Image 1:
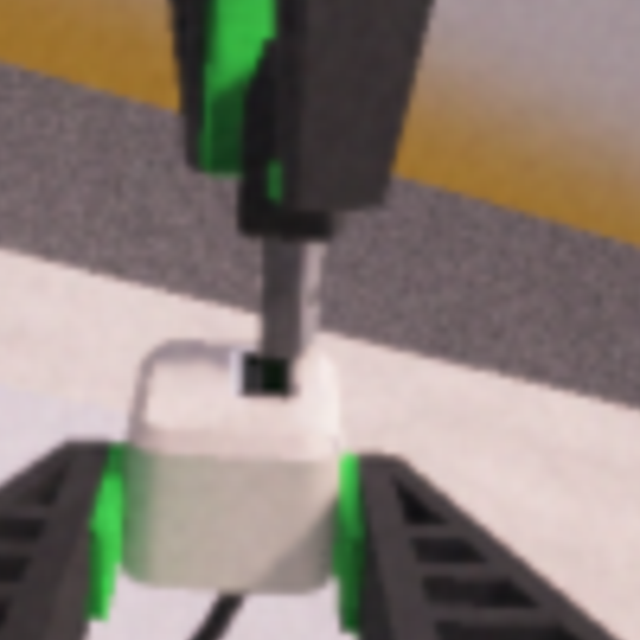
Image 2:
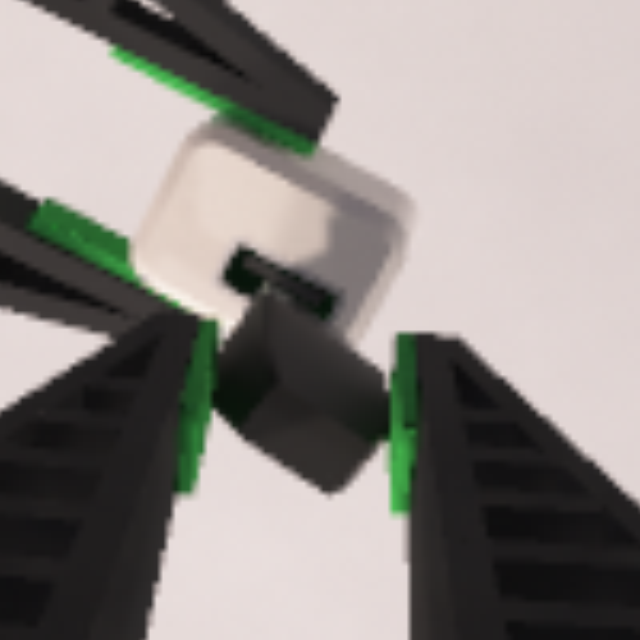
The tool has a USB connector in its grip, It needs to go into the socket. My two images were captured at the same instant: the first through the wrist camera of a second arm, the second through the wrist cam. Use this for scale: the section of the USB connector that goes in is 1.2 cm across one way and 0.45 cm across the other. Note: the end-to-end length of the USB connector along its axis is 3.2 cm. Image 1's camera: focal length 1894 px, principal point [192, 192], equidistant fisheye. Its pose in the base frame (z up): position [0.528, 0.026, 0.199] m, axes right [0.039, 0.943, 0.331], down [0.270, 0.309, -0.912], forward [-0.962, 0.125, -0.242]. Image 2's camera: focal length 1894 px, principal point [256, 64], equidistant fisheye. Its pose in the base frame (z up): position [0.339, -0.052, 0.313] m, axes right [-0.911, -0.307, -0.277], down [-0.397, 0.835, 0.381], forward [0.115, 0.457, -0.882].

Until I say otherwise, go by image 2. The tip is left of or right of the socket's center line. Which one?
Right
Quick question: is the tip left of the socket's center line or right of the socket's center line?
Right
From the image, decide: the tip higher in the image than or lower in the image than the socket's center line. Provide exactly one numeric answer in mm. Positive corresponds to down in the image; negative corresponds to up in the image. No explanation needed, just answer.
3.7
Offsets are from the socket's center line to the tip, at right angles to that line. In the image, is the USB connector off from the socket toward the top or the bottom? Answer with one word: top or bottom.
bottom
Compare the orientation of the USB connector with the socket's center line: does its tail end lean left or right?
Right
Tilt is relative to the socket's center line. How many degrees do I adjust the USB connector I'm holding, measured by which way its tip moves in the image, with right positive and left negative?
10°
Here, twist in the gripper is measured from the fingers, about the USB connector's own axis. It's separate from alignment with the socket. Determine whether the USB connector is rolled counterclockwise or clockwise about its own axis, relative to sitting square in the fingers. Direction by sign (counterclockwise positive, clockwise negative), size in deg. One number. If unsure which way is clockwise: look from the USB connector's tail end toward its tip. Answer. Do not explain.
-32
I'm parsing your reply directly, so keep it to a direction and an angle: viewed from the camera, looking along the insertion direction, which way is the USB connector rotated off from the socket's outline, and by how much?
clockwise 9°
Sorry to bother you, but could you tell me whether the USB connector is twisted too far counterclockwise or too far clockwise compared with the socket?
Clockwise
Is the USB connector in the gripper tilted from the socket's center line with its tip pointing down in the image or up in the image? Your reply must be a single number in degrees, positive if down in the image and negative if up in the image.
-5
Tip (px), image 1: [287, 350]
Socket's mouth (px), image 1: [264, 374]
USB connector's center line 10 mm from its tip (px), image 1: [292, 253]
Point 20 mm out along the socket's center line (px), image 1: [275, 182]
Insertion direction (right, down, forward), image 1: [-0.04, 0.96, 0.27]
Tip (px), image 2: [298, 326]
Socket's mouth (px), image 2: [278, 289]
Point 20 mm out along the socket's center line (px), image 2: [245, 336]
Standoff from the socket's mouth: 1.3 mm
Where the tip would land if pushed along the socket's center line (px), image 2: [300, 323]
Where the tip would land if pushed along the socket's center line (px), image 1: [286, 361]
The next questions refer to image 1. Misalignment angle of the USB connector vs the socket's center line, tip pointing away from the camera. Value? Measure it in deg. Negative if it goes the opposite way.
-11
